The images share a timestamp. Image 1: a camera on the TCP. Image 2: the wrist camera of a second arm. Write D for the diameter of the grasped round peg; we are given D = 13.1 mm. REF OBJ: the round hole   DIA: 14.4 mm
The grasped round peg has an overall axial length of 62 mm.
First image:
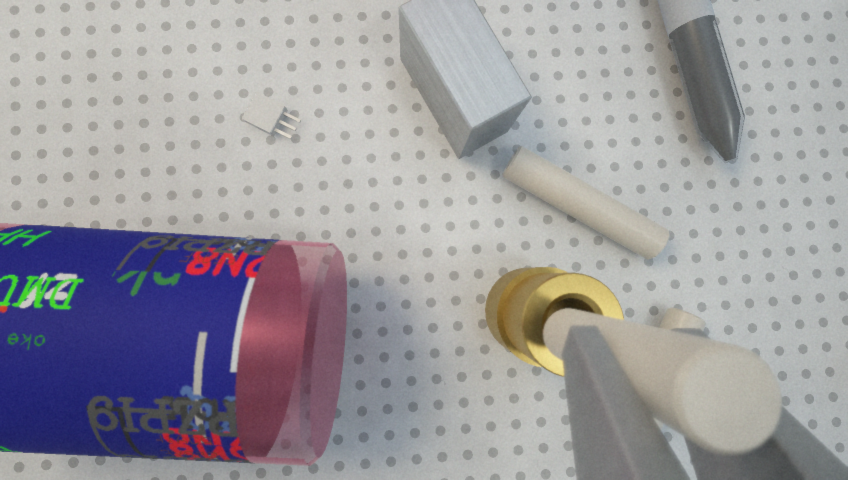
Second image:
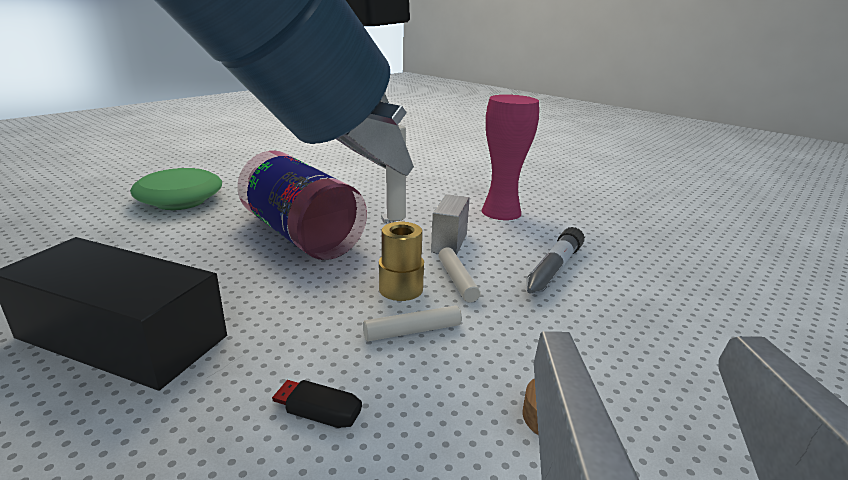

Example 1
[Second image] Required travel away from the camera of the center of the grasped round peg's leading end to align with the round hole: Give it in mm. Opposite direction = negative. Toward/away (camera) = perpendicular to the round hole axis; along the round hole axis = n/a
-2.2

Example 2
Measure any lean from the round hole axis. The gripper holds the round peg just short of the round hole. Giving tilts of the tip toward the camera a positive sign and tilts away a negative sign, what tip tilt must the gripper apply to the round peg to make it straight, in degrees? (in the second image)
-2°

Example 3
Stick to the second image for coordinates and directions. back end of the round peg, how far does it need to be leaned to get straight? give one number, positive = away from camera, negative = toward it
-2°
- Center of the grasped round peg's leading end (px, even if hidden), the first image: x=568, y=334
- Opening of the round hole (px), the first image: x=573, y=325
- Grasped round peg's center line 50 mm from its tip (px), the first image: x=675, y=377
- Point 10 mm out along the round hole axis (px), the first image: x=588, y=329
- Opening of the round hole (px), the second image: x=402, y=229
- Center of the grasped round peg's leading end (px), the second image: x=396, y=217
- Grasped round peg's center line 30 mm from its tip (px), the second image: x=396, y=175
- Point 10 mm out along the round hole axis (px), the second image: x=402, y=216
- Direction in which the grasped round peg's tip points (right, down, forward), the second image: [-0.01, 0.91, 0.42]
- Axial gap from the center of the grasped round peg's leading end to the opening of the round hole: 7.9 mm
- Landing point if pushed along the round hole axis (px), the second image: x=396, y=228
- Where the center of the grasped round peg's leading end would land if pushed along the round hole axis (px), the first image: x=558, y=330

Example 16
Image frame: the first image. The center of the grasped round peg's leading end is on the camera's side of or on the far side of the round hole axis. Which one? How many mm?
Camera's side, 3.6 mm

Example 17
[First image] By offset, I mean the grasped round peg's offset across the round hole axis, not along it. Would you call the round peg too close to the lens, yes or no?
Yes
